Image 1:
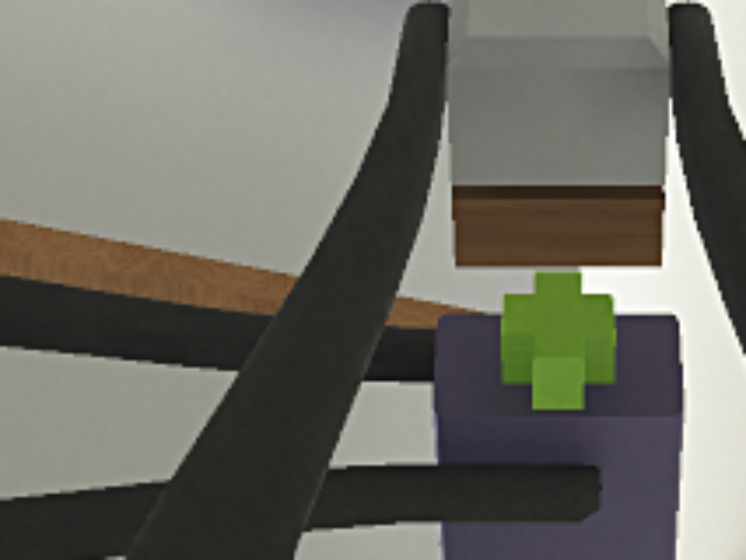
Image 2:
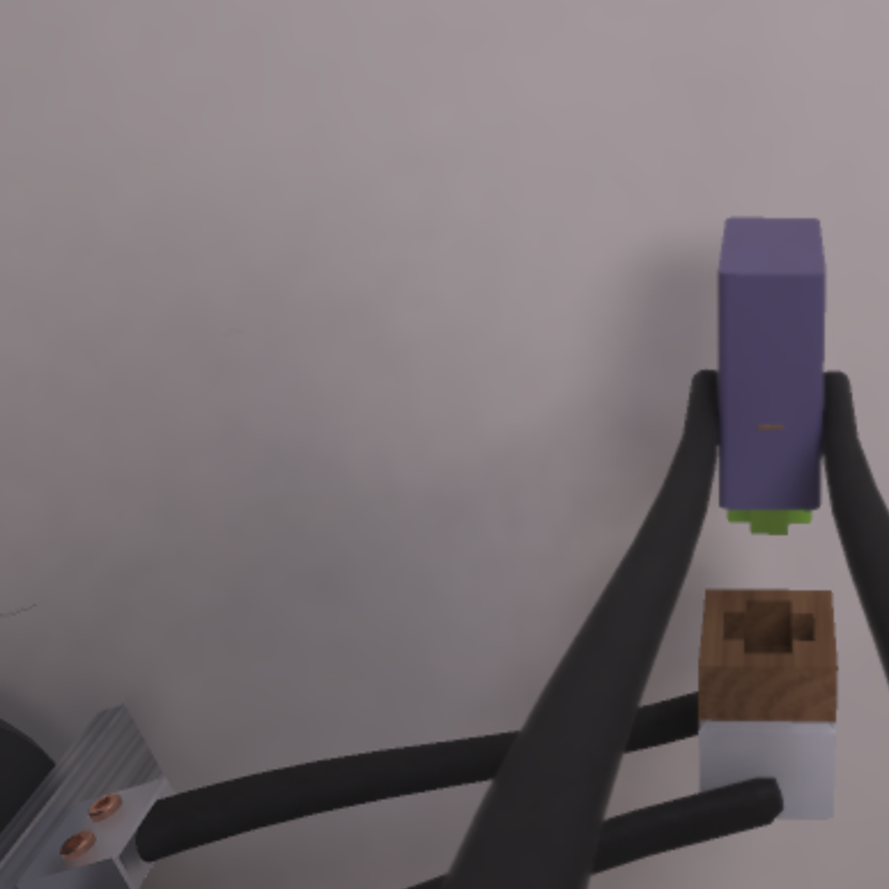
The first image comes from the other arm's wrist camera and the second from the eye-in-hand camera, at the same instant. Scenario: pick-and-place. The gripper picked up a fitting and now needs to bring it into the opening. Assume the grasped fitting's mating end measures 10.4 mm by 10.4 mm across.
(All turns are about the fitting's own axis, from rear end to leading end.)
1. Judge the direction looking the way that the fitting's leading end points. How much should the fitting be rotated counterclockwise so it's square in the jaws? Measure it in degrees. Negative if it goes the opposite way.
0
